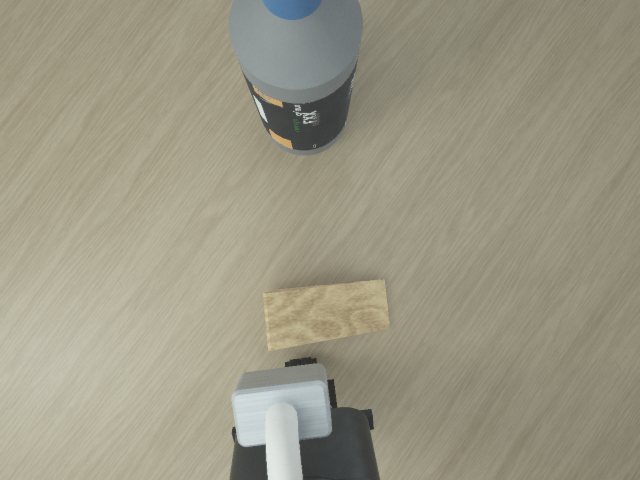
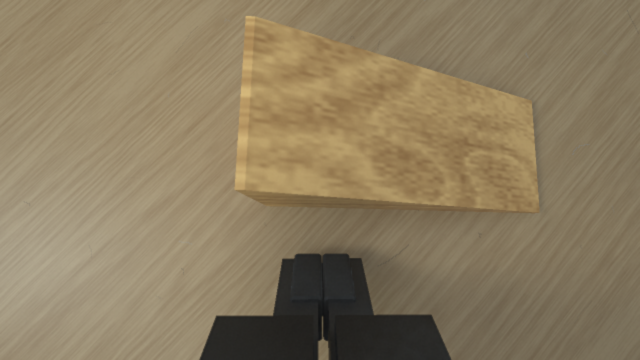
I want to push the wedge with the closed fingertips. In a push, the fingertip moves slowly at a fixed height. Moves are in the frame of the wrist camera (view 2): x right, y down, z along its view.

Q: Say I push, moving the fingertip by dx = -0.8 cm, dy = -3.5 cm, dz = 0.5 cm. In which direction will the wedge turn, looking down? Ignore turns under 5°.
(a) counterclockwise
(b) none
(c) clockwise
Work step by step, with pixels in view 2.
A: The push goes from (321, 272) to (296, 158).
In view 2, it goes mostly up.
The center of mass is at (369, 140). Projected to the push's height, it's at (364, 149).
The push's line passes left of the center of mass.
Pushing up, left of the center of mass, turns it clockwise.
Answer: c
